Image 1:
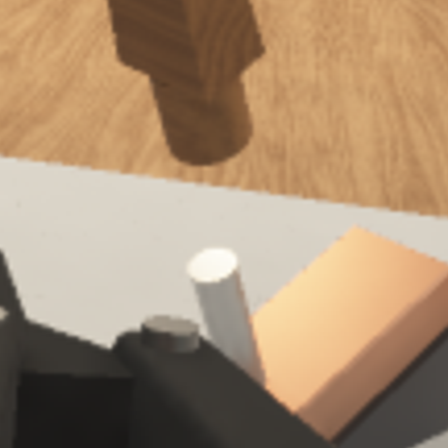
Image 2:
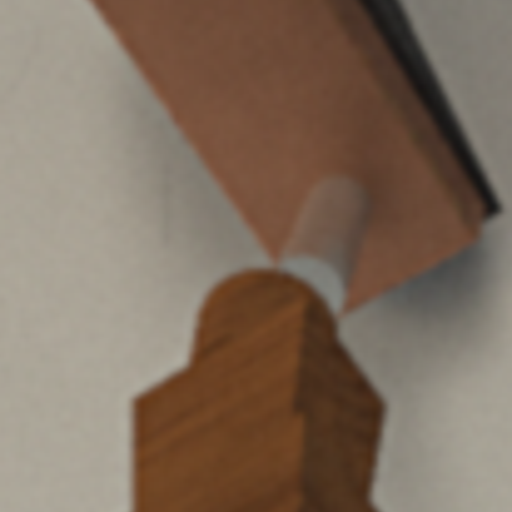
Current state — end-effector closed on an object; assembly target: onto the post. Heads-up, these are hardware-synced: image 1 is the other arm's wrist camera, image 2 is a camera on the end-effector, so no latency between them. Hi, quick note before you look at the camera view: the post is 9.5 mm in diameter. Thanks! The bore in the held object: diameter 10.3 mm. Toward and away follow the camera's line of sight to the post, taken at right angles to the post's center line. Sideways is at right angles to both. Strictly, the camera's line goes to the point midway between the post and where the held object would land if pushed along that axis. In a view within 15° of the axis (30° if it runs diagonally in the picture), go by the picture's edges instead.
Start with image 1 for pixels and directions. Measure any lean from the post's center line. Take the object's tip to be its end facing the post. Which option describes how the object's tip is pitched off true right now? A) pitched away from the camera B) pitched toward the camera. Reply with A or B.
A
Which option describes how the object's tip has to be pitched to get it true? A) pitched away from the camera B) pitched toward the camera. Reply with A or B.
B
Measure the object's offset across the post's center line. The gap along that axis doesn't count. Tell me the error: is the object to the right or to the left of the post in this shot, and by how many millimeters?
To the right, 5.8 millimeters
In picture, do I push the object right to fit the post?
No
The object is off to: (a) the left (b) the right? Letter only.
b
